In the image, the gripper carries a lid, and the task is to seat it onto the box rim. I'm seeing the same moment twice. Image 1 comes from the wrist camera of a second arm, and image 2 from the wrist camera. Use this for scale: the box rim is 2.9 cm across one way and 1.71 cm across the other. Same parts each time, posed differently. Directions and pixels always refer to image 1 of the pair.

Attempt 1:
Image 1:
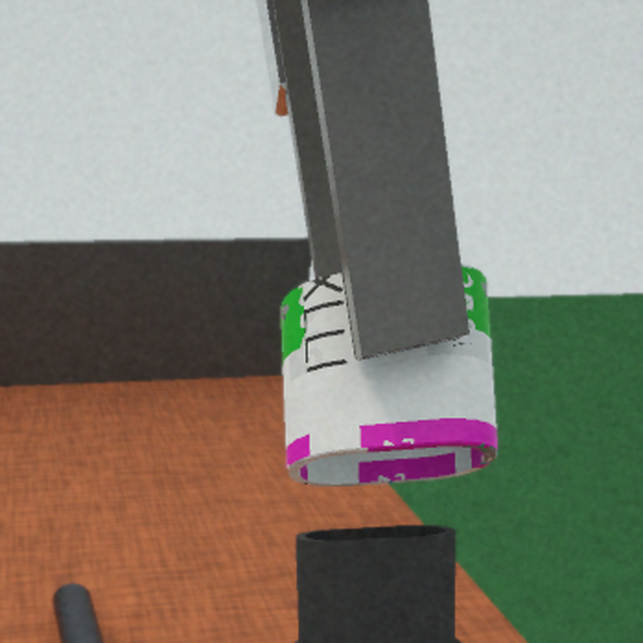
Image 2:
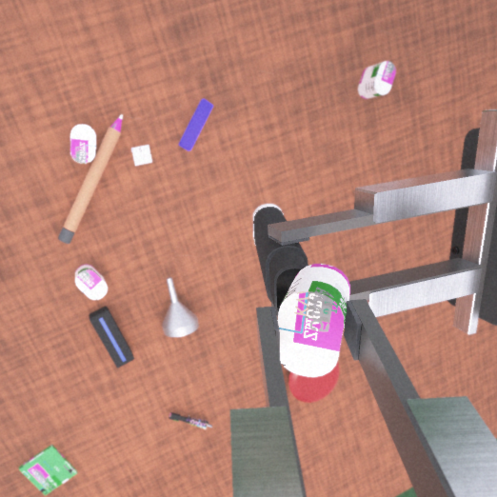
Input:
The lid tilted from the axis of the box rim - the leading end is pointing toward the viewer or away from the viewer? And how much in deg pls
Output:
19 degrees toward

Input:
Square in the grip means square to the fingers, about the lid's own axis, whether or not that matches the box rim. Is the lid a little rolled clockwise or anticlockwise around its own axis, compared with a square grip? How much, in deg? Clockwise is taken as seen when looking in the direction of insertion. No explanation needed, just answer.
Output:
8 degrees clockwise

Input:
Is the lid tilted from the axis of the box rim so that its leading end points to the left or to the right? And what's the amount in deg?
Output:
2 degrees right

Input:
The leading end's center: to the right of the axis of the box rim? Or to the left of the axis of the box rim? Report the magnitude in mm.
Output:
3 mm right

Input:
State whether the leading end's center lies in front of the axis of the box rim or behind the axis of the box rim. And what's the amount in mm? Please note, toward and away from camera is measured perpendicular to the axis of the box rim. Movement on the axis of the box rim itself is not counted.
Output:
8 mm in front

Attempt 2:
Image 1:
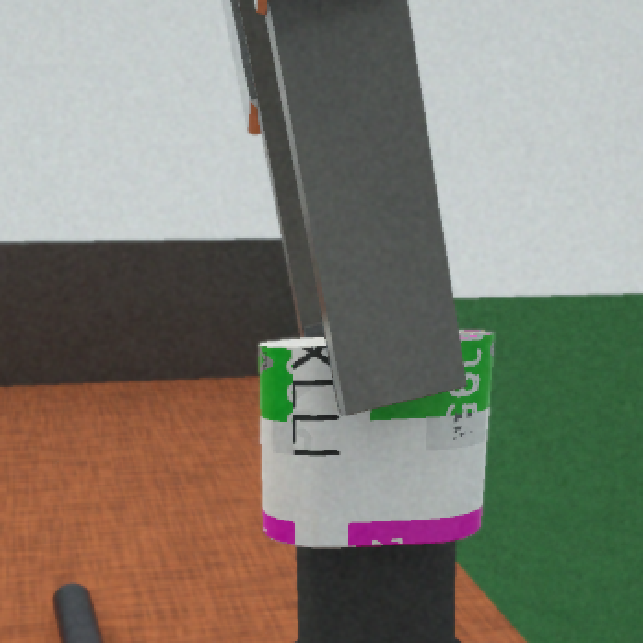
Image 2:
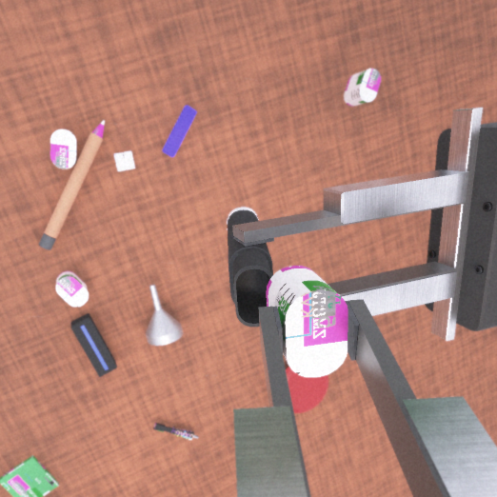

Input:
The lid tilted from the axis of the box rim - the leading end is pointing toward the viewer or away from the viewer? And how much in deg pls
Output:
8 degrees away

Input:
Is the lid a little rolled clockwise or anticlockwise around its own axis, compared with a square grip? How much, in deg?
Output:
0 degrees

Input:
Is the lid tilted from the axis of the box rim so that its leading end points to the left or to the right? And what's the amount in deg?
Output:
2 degrees left

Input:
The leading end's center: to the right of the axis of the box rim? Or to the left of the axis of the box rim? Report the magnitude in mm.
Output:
1 mm left

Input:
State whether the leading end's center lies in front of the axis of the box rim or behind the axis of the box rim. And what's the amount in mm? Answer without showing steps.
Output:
16 mm in front
